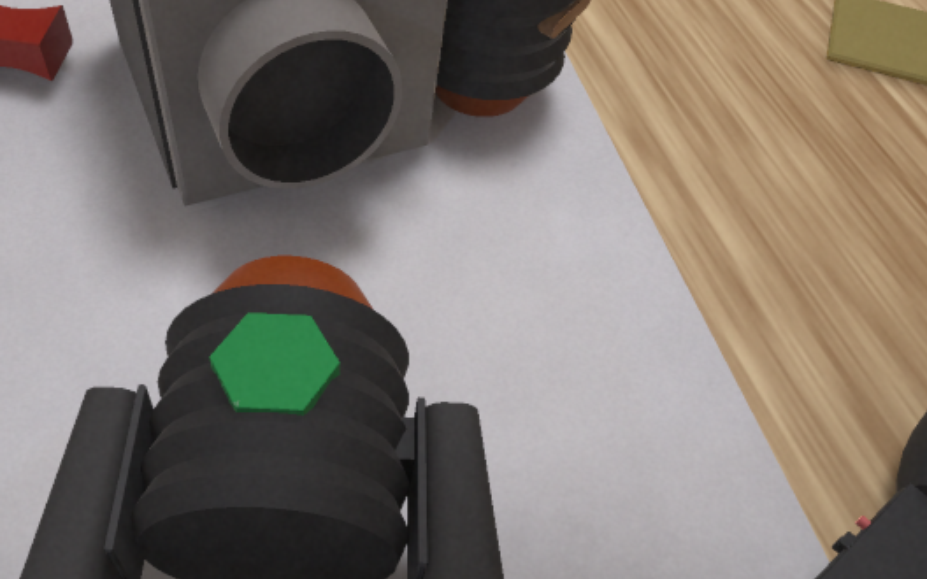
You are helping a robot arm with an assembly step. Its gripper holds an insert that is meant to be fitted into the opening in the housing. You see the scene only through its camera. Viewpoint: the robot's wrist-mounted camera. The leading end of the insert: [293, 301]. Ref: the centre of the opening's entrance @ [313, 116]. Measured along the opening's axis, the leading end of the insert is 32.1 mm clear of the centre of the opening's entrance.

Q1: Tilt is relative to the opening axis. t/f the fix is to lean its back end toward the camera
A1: false

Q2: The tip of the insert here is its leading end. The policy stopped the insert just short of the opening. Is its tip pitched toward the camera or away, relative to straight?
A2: Its tip is pitched away from the camera.

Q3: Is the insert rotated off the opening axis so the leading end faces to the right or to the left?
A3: right
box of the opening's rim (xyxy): [228, 39, 394, 182]
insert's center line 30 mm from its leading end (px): [274, 497]
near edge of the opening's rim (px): [287, 50]
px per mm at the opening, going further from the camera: 4.6
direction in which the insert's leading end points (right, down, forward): [0.04, -0.83, 0.56]
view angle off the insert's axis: 53 degrees
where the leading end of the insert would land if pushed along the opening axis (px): [229, 151]
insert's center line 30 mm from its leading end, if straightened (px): [371, 484]
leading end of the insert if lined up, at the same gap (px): [388, 261]
